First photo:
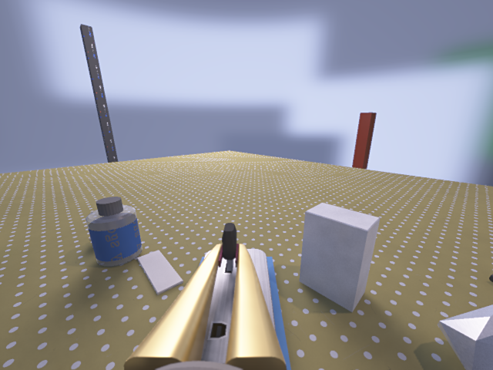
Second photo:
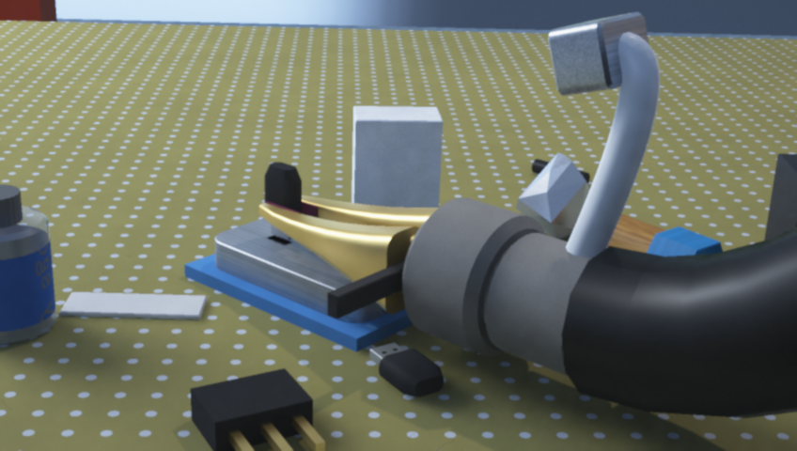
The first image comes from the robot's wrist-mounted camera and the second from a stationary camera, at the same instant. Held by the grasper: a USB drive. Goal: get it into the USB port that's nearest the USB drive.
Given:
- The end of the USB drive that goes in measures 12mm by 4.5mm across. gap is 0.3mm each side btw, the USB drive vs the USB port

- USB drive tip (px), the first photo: (230, 266)
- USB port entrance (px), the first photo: (228, 267)
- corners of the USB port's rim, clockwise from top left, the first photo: (225, 262), (232, 262), (230, 273), (224, 273)
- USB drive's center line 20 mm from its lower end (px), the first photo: (229, 243)
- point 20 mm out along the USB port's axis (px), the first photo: (227, 245)
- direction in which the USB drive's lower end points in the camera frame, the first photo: [0.00, 0.95, 0.30]
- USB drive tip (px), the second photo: (283, 235)
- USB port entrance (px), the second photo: (279, 240)
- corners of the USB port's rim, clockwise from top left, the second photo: (266, 238), (274, 235), (292, 242), (284, 245)
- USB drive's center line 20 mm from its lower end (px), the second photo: (282, 195)
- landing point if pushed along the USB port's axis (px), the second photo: (283, 239)
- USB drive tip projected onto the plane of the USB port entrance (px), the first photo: (230, 268)

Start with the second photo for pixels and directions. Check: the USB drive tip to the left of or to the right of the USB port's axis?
right

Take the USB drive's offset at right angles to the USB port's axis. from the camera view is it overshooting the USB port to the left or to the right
to the right

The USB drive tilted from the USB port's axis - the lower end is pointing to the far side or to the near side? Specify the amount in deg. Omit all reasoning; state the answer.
0°
